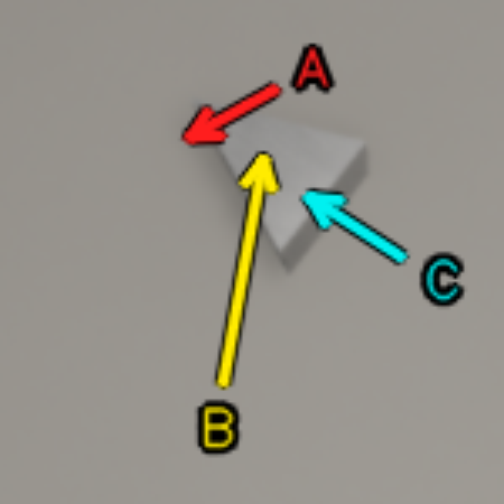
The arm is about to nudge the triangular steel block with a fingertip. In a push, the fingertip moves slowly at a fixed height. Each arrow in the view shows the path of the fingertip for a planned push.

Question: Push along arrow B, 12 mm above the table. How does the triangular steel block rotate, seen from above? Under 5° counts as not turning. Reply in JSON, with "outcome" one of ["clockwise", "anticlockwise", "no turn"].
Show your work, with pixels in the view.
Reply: The push goes from [223, 382] to [263, 159].
In the view, it goes mostly up.
The center of mass is at [283, 178]. Projected to the push's height, it's at [284, 183].
The push's line passes left of the center of mass.
Pushing up, left of the center of mass, turns it clockwise.
Answer: {"outcome": "clockwise"}
